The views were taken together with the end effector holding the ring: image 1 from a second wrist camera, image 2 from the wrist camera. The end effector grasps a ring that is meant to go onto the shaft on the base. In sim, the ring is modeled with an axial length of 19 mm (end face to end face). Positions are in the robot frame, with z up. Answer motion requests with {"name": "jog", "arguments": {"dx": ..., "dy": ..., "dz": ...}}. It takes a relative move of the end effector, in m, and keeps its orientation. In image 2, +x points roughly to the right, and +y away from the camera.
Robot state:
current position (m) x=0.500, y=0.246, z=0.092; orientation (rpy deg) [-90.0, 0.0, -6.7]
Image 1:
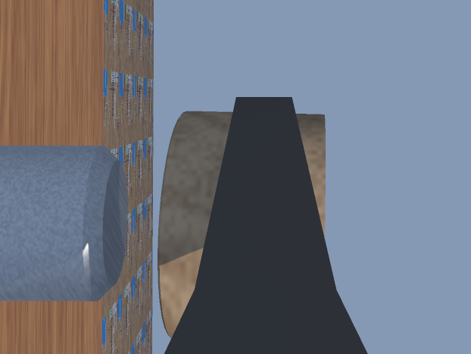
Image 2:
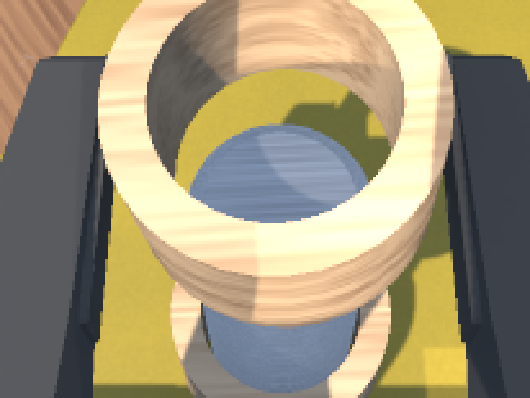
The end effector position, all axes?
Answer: x=0.500, y=0.246, z=0.092
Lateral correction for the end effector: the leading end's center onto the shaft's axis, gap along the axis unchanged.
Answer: {"name": "jog", "arguments": {"dx": 0.000, "dy": 0.000, "dz": 0.000}}
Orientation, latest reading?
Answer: [-90.0, 0.0, -6.7]
